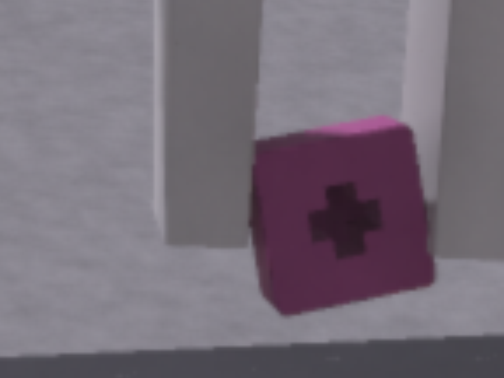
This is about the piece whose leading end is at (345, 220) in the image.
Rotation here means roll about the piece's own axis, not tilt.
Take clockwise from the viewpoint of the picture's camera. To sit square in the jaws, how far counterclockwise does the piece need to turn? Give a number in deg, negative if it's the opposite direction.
-13
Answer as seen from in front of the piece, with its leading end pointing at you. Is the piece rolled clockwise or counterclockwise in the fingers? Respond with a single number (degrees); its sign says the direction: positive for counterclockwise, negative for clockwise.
13
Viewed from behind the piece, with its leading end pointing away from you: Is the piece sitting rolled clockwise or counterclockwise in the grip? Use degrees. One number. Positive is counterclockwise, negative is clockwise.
-13
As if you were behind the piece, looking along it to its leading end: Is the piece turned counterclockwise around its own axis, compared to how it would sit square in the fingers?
no
